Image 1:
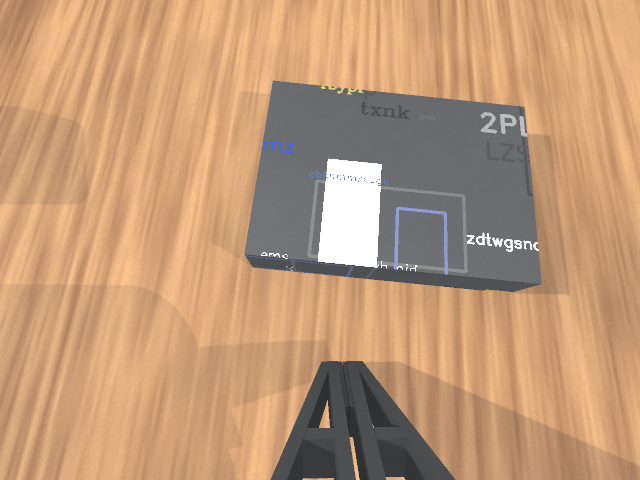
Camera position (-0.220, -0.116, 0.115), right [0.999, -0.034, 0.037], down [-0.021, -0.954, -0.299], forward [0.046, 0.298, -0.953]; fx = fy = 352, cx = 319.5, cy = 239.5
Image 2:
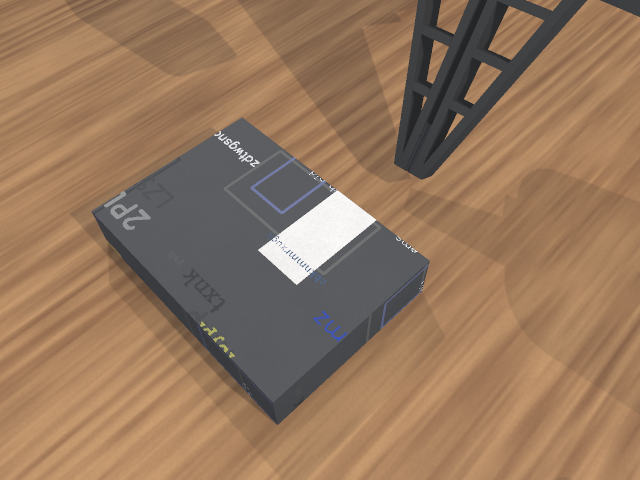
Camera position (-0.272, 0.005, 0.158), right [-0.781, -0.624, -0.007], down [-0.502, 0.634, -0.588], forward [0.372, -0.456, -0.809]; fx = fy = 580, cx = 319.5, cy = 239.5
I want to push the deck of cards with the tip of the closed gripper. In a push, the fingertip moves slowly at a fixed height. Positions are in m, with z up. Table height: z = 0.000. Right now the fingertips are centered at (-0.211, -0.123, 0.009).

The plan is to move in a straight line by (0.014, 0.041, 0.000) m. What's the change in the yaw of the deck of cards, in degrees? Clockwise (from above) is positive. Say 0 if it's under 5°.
0
